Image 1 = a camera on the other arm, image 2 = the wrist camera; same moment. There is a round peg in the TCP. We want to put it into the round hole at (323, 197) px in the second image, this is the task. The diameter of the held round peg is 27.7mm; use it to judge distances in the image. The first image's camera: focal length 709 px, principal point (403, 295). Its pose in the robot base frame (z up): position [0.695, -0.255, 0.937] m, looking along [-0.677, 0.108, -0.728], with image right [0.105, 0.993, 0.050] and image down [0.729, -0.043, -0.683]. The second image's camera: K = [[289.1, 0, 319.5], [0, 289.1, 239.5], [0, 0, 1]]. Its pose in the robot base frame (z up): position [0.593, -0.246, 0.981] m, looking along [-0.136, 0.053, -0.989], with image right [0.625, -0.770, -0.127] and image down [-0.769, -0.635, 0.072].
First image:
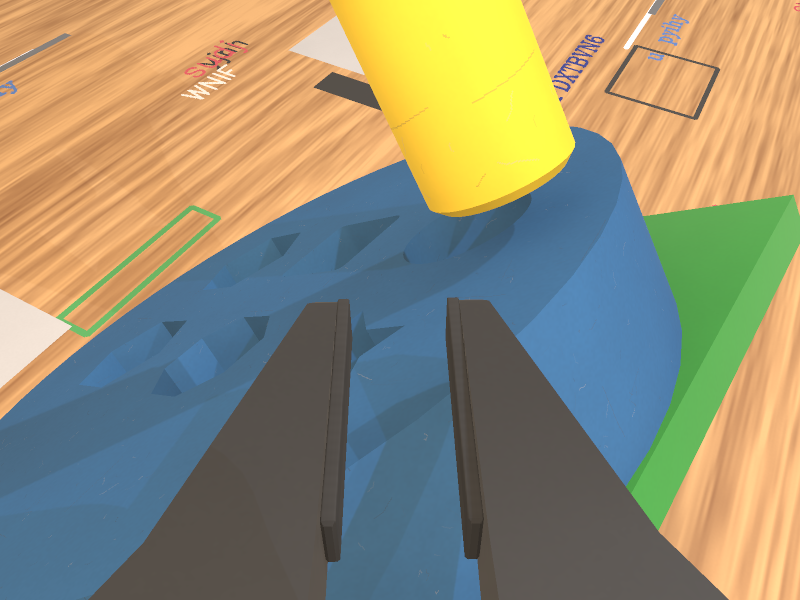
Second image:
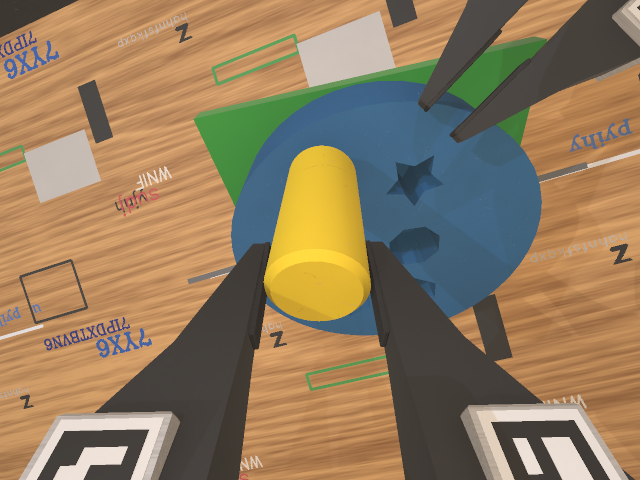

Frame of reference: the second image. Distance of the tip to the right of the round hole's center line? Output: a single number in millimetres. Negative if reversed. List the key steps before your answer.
Tip at (322, 175), round hole at (323, 197)
Gap along the axis ≈ 7.9 mm
Pushed straight in, it lands at (322, 167)
Its miss has a component of 1.2 px to the left
Scale that way ≈ 2.19 px/mm
Offset = 1.2 / 2.19 = 0.5 mm
=> -0.5
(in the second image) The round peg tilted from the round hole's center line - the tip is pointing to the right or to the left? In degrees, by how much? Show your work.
Tip at (322, 175)
50 mm back along its center line: (318, 260)
If it were straight, that would be at (322, 260)
The difference has a component of 4.3 px to the left
At about 3.49 px/mm, that's 4.3 / 3.49 = 1.2 mm
Its back end leans asin(1.2 / 50) = 1° that way, so its tip points to the right
=> 1° right
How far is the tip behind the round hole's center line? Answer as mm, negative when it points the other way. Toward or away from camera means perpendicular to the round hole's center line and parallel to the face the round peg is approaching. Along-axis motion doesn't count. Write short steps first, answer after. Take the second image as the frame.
The second image: tip at (322, 175), round hole at (323, 197)
The first image: tip at (503, 183), round hole at (465, 225)
Let g be the gap along the axis, d the offset away from the second image's camera, and s the offset to the right in the second image
s ≈ -0.6 mm
In the second image it looks -8.8 mm out along the axis: 0.53 g + 0.84 d = -8.8
In the first image it looks 3.6 mm out along the axis: 0.95 g + 0.26 d - 0.18 s = 3.6
Solving: g = 7.9 mm, d = -15.5 mm
=> -15.5
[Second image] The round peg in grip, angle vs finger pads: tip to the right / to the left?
right
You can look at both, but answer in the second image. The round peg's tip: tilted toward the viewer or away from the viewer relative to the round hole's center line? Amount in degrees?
0°
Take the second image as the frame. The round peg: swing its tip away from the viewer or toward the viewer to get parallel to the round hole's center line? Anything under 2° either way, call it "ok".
ok
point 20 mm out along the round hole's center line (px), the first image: (421, 134)
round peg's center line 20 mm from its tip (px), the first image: (457, 77)
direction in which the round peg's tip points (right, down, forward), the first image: [0.43, 0.83, 0.35]
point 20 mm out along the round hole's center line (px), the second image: (324, 222)
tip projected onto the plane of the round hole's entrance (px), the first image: (521, 221)
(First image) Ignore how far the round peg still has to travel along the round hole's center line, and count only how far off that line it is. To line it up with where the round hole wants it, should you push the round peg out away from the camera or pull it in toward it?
Push out
